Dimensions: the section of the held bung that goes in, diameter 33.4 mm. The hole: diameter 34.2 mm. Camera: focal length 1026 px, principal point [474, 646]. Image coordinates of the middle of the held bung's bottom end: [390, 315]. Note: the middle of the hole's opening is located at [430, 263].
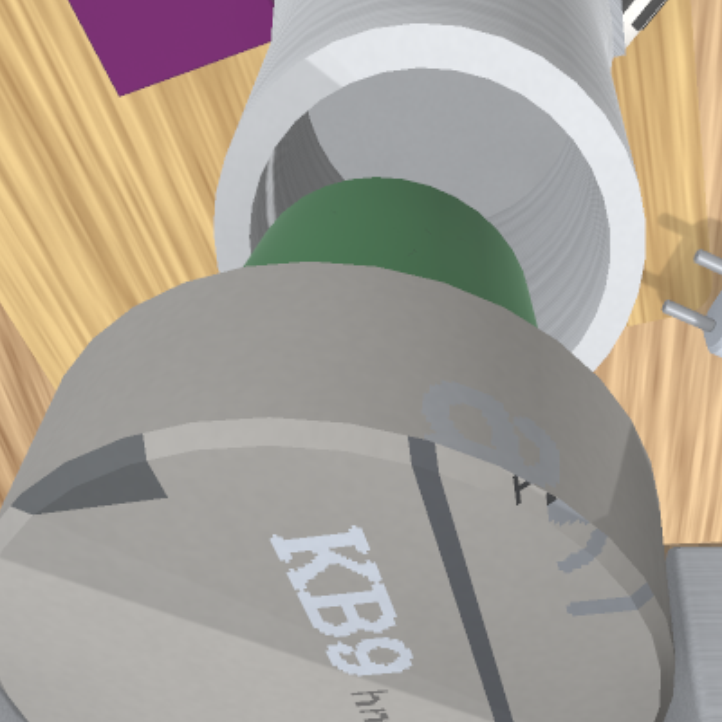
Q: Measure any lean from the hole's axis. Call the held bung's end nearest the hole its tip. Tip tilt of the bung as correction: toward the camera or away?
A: As correction, the tip should be tilted 4.1° away from the camera.

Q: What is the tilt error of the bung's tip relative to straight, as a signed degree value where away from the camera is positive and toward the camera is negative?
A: -4.1°

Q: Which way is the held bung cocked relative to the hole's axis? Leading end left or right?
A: Right

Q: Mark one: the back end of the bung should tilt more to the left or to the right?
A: right

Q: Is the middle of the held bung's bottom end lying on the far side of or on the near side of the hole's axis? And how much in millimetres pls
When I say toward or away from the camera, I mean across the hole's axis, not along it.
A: 4 mm to the far side

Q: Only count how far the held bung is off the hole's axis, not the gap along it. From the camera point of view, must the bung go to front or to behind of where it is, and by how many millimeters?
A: To front, 4 mm

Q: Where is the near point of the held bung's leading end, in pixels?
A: [399, 178]

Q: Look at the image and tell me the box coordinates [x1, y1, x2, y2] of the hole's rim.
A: [249, 68, 610, 413]

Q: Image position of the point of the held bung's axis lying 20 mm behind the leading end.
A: [368, 452]

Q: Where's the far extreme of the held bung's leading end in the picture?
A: [383, 425]

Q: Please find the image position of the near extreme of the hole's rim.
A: [449, 69]

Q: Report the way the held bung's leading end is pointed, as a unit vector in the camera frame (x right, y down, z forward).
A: [0.04, -0.78, 0.63]

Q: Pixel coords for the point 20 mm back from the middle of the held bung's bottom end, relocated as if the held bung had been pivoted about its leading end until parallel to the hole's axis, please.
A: [377, 440]

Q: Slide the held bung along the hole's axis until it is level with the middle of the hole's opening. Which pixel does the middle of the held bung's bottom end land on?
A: [392, 297]
